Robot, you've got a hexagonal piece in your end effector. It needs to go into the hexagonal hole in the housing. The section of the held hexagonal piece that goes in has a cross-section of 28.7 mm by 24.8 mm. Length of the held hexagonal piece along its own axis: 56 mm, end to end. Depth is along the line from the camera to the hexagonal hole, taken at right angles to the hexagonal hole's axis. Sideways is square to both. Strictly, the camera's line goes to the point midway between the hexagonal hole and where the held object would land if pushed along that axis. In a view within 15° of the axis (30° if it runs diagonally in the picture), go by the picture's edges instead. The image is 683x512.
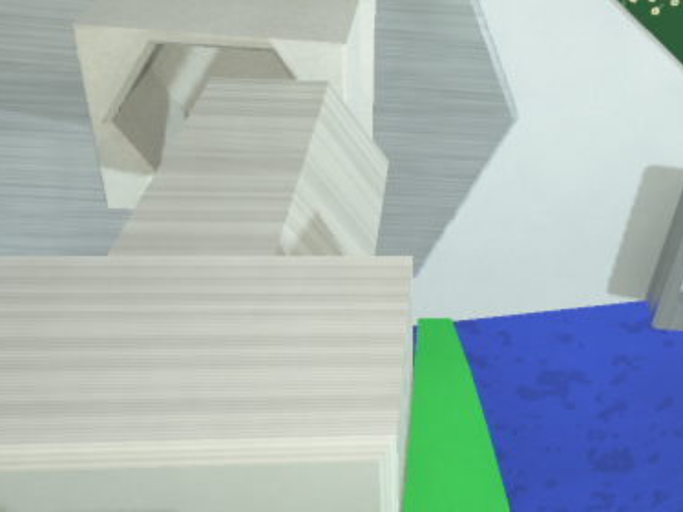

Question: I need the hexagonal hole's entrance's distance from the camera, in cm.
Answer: 11.8 cm

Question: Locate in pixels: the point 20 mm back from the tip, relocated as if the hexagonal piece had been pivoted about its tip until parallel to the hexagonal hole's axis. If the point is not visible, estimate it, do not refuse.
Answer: [240, 267]

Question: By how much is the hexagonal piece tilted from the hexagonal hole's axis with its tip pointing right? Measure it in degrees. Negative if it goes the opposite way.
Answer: 0

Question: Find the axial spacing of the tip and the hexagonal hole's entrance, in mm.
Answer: 8

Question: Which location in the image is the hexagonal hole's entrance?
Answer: [220, 131]

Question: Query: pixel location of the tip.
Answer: [279, 160]

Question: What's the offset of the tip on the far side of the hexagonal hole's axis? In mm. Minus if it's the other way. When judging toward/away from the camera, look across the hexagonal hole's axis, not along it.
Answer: -5

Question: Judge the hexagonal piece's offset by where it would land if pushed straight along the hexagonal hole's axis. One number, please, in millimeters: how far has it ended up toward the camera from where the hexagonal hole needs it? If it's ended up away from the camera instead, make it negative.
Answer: +5 mm

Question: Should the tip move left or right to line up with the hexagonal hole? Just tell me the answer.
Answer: Left

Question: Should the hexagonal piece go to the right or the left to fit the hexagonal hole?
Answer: It should go to the left.

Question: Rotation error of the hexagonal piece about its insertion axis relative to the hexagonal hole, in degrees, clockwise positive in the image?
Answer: -3

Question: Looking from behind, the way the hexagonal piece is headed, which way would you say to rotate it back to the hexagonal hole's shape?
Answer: Clockwise.

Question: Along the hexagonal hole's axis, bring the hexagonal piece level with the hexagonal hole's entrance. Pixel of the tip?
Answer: [290, 127]

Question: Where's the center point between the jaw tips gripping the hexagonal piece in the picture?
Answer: [212, 340]
